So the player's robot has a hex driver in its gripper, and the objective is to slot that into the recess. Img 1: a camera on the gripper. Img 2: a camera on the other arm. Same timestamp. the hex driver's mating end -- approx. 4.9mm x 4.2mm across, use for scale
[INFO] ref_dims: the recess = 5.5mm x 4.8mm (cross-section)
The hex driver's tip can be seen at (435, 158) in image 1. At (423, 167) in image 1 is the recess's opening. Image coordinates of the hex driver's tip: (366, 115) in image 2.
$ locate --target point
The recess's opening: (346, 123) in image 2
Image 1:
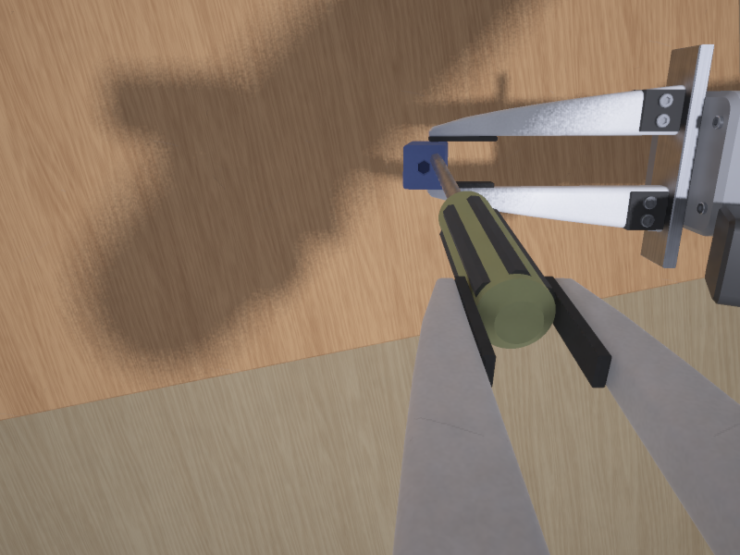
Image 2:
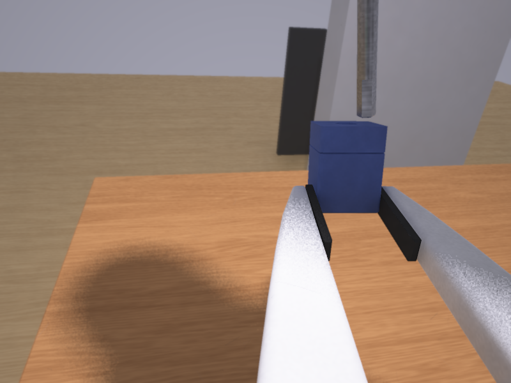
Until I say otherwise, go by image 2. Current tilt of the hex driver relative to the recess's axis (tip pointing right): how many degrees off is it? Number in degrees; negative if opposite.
4

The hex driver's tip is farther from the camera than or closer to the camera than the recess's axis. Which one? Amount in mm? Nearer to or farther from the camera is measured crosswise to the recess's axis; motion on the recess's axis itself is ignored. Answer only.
closer, 4 mm

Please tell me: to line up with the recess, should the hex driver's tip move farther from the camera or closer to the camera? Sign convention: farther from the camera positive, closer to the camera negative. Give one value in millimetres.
4

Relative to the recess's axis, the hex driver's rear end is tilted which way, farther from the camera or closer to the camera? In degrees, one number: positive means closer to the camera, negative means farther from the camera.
13

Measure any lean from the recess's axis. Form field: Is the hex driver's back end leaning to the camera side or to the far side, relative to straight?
The back end leans 13° to the camera side.

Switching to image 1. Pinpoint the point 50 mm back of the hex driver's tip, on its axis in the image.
(454, 195)

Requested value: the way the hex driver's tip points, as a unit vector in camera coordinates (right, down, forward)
[0.00, -0.42, 0.91]

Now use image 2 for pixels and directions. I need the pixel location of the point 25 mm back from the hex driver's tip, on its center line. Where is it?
(367, 13)

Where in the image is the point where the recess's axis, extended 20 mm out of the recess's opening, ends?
(351, 48)

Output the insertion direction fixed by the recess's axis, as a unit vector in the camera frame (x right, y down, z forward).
[-0.01, 0.97, 0.26]

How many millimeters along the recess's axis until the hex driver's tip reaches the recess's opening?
3 mm

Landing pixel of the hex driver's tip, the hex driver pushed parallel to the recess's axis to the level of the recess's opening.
(365, 125)

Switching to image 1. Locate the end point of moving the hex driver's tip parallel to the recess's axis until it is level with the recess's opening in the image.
(436, 158)

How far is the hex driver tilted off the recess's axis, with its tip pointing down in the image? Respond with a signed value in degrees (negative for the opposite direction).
-7

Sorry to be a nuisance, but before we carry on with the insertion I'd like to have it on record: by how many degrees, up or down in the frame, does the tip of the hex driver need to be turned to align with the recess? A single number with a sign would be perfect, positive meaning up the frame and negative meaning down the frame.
-7°

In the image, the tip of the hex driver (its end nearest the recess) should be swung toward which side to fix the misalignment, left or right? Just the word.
right
